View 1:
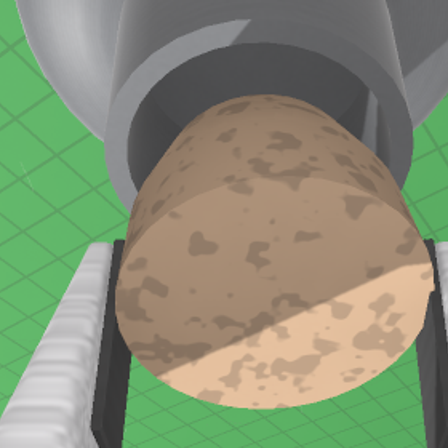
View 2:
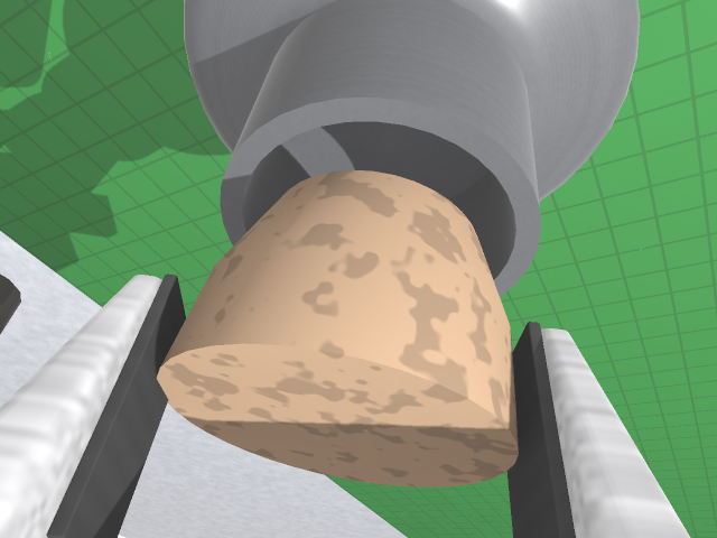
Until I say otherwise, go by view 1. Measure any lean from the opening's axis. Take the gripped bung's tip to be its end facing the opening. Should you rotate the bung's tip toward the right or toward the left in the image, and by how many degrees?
Toward the right, 2.8°
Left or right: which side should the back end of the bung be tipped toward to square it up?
Left
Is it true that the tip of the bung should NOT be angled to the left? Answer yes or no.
yes
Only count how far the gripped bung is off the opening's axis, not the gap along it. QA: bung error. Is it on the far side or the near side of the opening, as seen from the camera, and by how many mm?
Far side, 1.1 mm
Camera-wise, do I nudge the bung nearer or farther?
nearer
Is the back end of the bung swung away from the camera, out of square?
No
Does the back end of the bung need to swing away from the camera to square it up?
Yes
